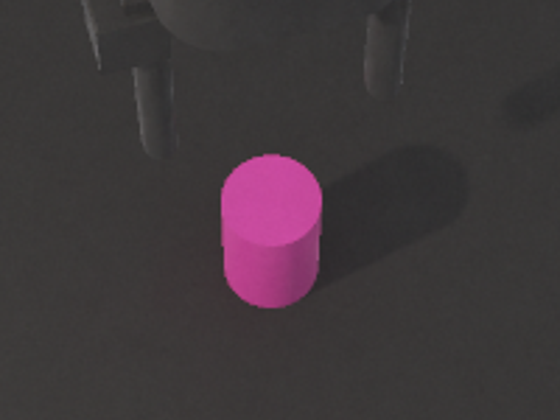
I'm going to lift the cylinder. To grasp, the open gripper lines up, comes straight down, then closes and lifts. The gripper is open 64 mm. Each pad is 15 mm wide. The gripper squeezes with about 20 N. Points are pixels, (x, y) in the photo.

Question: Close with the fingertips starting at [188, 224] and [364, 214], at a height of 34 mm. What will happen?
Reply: It's held firmly, and lifts cleanly.
